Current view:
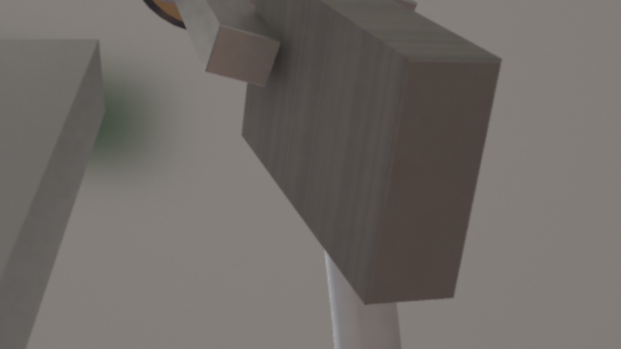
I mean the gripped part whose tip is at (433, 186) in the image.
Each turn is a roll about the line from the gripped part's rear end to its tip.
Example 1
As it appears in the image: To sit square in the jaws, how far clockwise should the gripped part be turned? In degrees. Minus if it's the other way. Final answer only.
12

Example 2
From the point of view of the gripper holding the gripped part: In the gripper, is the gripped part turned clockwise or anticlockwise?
clockwise

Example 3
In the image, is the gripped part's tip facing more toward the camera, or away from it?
toward

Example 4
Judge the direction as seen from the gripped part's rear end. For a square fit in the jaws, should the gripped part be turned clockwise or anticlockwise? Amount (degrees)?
anticlockwise, 12 deg
